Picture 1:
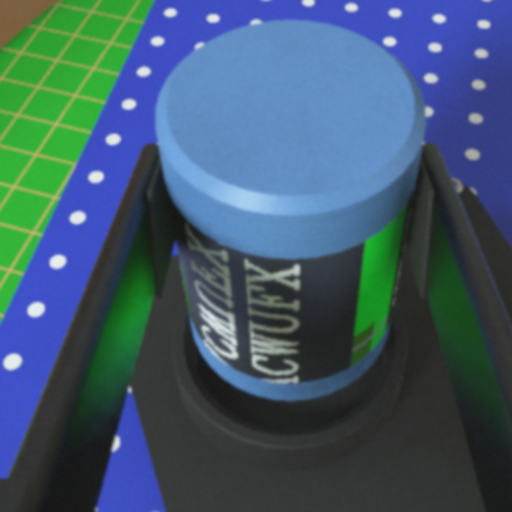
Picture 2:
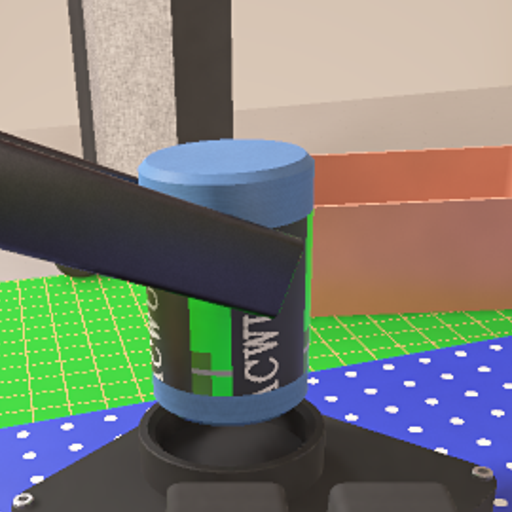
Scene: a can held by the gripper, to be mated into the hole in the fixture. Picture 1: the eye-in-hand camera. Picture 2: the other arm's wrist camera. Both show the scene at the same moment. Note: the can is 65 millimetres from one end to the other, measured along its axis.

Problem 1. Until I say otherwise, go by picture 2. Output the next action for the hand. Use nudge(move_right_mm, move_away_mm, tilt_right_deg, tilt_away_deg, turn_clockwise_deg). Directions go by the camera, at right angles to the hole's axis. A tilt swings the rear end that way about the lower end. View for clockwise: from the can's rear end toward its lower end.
nudge(0.0, 0.2, 0, 0, 0)
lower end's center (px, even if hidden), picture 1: (290, 313)
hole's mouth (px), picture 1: (289, 334)
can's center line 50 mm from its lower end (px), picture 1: (290, 161)
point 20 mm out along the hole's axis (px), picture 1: (289, 286)
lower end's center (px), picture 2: (230, 392)
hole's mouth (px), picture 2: (230, 422)
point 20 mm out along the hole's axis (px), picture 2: (229, 359)
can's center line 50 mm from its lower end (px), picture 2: (226, 215)
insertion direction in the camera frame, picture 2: [0.05, 0.86, 0.52]
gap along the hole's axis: 10 mm
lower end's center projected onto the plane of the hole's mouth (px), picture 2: (230, 423)
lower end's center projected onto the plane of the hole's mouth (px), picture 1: (290, 335)
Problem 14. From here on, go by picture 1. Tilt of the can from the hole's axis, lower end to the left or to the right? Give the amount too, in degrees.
0 degrees
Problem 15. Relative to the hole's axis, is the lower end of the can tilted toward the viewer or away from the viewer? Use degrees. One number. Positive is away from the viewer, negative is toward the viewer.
0
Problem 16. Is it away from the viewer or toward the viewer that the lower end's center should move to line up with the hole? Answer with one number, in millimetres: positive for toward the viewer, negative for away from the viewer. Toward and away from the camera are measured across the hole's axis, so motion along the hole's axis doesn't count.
0
